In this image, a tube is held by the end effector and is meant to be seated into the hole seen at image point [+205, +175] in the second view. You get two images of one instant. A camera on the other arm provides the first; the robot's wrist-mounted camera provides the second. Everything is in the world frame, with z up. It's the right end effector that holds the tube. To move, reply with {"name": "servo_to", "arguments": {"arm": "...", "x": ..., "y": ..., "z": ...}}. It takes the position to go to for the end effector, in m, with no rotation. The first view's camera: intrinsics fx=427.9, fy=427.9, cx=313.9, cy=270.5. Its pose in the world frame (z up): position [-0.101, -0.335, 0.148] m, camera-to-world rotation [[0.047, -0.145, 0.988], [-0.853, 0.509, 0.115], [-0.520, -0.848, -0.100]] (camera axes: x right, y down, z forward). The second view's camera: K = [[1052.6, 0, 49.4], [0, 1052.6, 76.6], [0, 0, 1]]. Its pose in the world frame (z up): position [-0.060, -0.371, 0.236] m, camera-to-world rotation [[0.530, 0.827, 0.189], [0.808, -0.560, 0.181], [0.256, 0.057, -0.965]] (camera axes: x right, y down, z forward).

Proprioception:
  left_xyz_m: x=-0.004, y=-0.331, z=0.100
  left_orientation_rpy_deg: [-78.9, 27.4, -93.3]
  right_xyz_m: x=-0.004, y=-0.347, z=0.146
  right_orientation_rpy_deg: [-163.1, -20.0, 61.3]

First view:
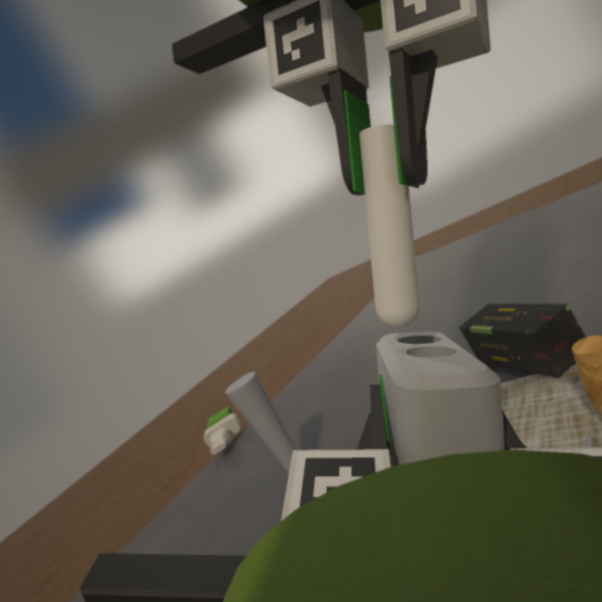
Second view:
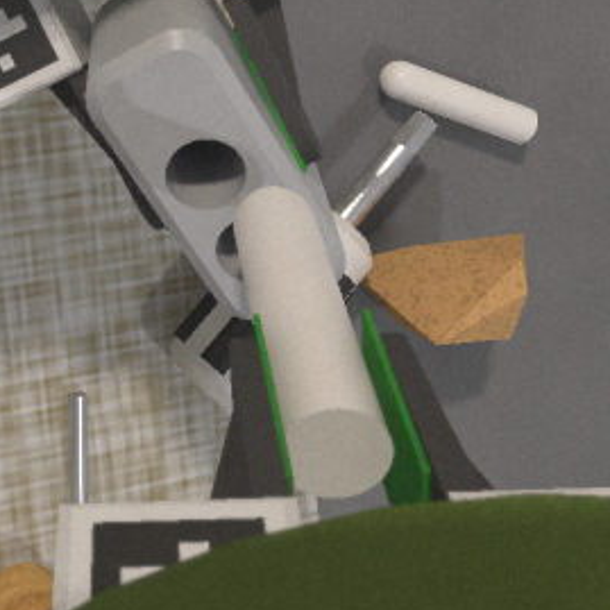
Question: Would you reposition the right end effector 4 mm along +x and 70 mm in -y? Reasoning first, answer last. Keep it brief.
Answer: Now at x=-0.004, y=-0.347, z=0.146
Move by x=0.004, y=-0.070, z=0.000
x: -0.004 + 0.004 = 0.000
y: -0.347 - 0.070 = -0.417
z: 0.146 + 0.000 = 0.146
Answer: {"name": "servo_to", "arguments": {"arm": "right", "x": 0.000, "y": -0.417, "z": 0.146}}
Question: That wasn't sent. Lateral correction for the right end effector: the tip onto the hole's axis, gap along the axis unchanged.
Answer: {"name": "servo_to", "arguments": {"arm": "right", "x": -0.010, "y": -0.352, "z": 0.144}}
